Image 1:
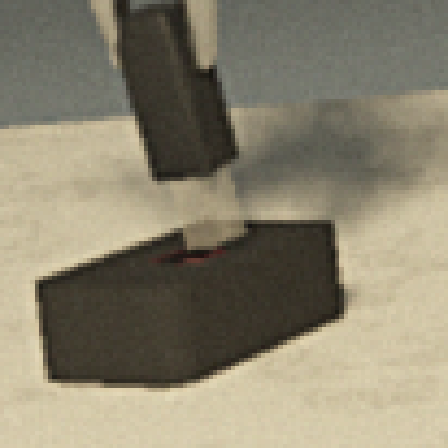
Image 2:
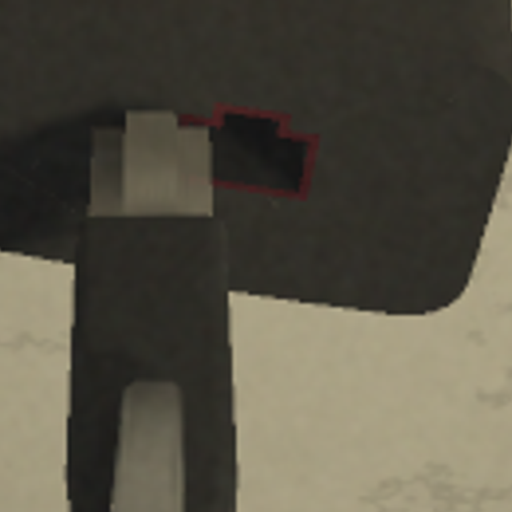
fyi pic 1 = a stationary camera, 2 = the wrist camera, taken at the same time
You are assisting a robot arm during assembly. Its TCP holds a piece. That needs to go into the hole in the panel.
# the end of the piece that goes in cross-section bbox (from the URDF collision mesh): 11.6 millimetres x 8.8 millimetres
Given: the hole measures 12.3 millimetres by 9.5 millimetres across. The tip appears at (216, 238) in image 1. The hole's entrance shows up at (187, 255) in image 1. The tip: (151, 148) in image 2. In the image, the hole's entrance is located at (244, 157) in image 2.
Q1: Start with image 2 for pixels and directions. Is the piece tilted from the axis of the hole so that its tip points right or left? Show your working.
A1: Tip at (151, 148)
20 mm back along its center line: (151, 301)
If it were straight, that would be at (118, 289)
The difference has a component of 34.3 px right
At about 10.95 px/mm, that's 34.3 / 10.95 = 3.1 mm
Its tail end leans asin(3.1 / 20) = 9° that way, so its tip points left
Answer: left

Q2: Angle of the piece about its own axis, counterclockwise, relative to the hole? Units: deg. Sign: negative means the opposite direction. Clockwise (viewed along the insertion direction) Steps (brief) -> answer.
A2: Across its tip, its midline runs from (93, 148) to (208, 148)
Matched to the hole, that would run from (94, 145) to (208, 152)
So it's rolled about 5° counterclockwise
Answer: 5
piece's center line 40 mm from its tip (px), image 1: (164, 51)
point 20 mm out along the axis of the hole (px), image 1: (174, 156)
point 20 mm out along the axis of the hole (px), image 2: (222, 299)
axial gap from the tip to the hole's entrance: 1.2 mm
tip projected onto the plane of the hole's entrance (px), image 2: (153, 141)
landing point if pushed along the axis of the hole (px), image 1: (217, 244)

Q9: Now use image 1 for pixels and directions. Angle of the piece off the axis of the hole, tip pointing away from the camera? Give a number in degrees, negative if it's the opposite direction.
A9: 5

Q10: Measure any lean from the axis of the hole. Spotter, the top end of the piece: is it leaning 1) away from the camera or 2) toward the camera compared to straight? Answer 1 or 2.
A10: 2

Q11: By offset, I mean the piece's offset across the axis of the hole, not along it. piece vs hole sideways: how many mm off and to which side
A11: 6.1 mm, right

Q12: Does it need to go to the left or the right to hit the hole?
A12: left
